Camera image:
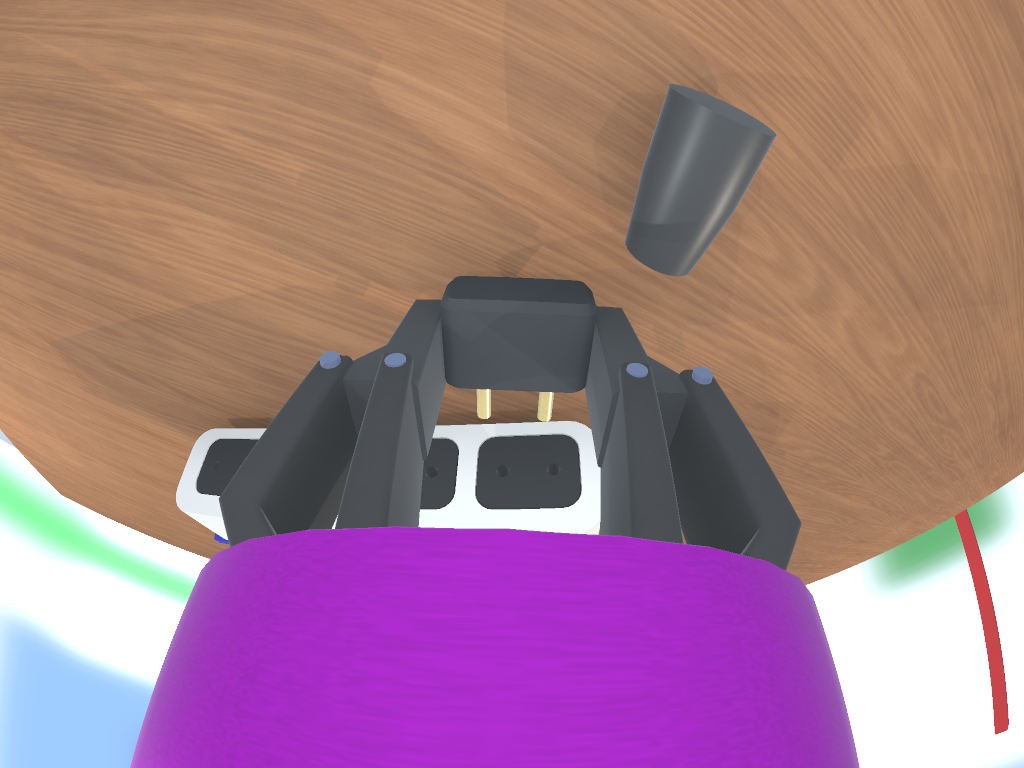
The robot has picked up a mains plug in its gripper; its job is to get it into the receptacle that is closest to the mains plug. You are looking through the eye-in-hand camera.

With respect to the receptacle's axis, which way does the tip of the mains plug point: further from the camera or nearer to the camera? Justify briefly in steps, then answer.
If it were straight, the mains plug would be seen about 35° from end-on
It's seen about 49° from end-on
Its rear end leans 49 - 35 = 14° further from the camera, so its tip points nearer to the camera
So: Nearer
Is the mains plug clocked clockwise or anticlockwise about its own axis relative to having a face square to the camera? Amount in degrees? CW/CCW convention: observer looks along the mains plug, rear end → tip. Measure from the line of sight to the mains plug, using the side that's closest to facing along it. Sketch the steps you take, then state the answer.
Across its tip, its midline runs from x=477, y=415 to x=550, y=418
Square to the camera, that would run from x=477, y=415 to x=550, y=418
So it's rolled about 0°
So: 0°
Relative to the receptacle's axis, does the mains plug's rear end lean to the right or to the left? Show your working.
Tip at x=514, y=416
30 mm back along its center line: x=517, y=335
If it were straight, that would be at x=502, y=352
The difference has a component of 17.6 px to the right
At about 3.71 px/mm, that's 17.6 / 3.71 = 4.7 mm
Its rear end leans asin(4.7 / 30) = 9° that way, so its tip points to the left
So: Right
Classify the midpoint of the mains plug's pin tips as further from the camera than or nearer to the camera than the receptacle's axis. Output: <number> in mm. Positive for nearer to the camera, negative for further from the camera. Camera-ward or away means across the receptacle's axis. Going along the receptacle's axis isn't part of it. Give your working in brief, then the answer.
Tip at x=514, y=416, receptacle at x=528, y=470
Gap along the axis ≈ 32.4 mm
Pushed straight in, it lands at x=522, y=464
Its miss has a component of 6.0 px further from the camera
Scale that way ≈ 2.34 px/mm
Offset = 6.0 / 2.34 = 2.6 mm
So: -2.6
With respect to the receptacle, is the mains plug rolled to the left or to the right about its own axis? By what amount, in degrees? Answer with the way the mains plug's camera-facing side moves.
0°
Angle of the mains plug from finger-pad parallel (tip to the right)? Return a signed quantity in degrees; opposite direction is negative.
0
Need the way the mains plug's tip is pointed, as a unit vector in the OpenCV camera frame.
[-0.03, 0.80, 0.60]
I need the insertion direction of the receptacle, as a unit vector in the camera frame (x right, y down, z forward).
[0.10, 0.62, 0.78]
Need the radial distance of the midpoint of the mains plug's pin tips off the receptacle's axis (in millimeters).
3.1 mm
